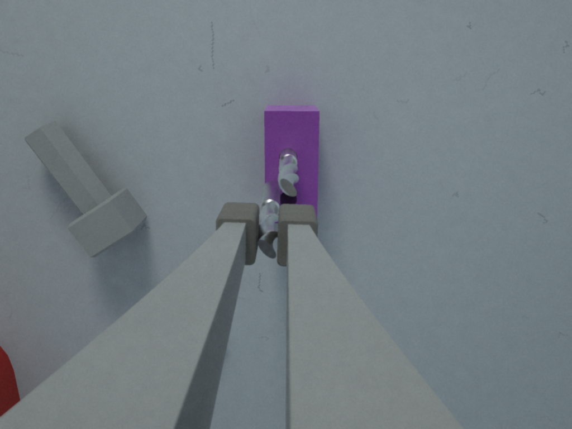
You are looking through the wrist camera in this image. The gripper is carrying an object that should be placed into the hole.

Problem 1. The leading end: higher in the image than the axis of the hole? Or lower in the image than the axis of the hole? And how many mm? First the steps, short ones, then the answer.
Leading end at (272, 188), hole at (288, 199)
Gap along the axis ≈ 0.2 mm
Pushed straight in, it lands at (272, 188)
Its miss has a component of 11.3 px toward the top of the picture
Scale that way ≈ 2.71 px/mm
Offset = 11.3 / 2.71 = 4.2 mm
Answer: 4.2 mm higher
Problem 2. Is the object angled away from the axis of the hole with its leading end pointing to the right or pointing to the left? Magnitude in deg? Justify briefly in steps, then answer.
Leading end at (272, 188)
50 mm back along its center line: (268, 232)
If it were straight, that would be at (266, 232)
The difference has a component of 2.2 px to the right
At about 3.84 px/mm, that's 2.2 / 3.84 = 0.6 mm
Its tail end leans asin(0.6 / 50) = 1° that way, so its leading end points to the left
Answer: 1° left
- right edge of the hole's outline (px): (296, 199)
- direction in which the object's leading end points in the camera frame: [-0.01, -0.28, 0.96]
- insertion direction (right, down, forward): [0.00, -0.28, 0.96]
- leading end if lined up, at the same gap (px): (288, 199)
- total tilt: 1°
